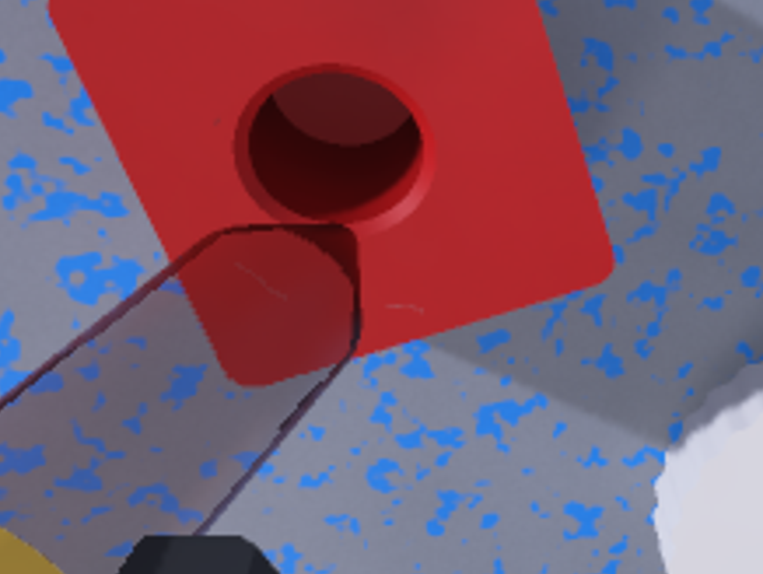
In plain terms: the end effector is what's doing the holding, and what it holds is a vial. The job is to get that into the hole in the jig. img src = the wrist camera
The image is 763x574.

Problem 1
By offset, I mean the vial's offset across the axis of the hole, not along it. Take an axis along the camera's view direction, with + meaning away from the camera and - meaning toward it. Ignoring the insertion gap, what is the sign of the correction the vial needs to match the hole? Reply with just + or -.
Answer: -
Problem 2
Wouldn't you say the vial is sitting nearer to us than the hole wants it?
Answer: No
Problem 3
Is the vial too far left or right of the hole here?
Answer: right
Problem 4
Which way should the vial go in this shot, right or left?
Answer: It should go left.
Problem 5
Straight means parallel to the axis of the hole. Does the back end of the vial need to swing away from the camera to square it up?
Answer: No
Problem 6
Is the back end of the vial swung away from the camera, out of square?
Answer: Yes
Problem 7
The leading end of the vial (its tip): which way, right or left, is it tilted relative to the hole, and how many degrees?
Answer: Right, 20°
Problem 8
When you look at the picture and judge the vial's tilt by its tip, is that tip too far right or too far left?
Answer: The tip is too far right.
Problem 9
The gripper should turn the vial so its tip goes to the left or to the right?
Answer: So the tip goes to the left.
